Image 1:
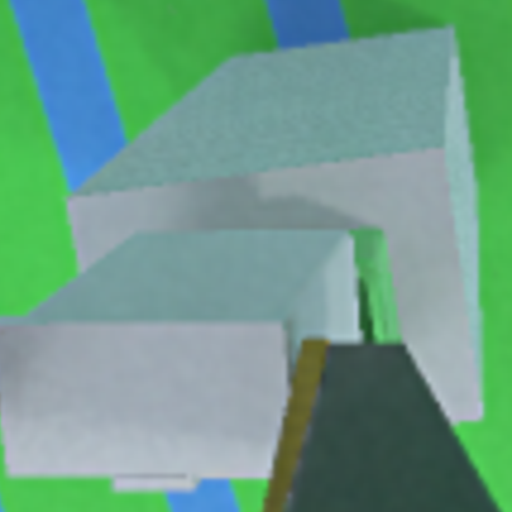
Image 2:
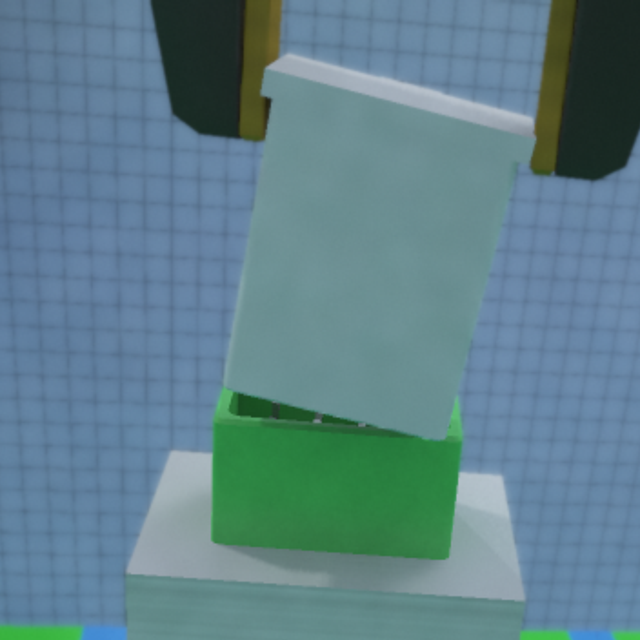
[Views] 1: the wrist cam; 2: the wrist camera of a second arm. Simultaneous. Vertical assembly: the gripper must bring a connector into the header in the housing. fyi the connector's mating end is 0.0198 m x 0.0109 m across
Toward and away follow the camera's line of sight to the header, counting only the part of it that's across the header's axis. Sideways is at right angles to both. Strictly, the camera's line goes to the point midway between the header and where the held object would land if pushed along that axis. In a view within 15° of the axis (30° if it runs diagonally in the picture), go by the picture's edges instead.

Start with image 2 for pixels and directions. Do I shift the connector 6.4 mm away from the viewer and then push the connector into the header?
Not yet. Swing the connector's tail end 8 deg to the left, pivoting on its leading end. Turn it 5 deg anticlockwise, as seen from its tail end. Then make that move, and slide it straight in.

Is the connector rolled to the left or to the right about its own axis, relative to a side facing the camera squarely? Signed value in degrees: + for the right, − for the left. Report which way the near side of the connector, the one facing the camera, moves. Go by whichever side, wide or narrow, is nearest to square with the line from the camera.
-2

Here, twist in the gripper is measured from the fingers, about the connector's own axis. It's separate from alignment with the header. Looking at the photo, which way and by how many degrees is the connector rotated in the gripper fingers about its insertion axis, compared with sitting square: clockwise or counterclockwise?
counterclockwise, 3°
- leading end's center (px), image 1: x=244, y=291
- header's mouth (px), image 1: x=260, y=350
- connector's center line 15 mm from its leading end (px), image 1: x=191, y=348
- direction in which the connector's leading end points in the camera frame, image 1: [0.14, -0.26, 0.96]
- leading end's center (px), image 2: x=339, y=395
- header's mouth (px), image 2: x=341, y=400
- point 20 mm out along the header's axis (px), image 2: x=355, y=187
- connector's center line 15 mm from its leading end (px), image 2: x=376, y=232
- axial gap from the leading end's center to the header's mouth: 3.0 mm
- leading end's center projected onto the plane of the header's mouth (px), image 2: x=337, y=426
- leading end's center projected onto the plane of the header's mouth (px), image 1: x=249, y=281
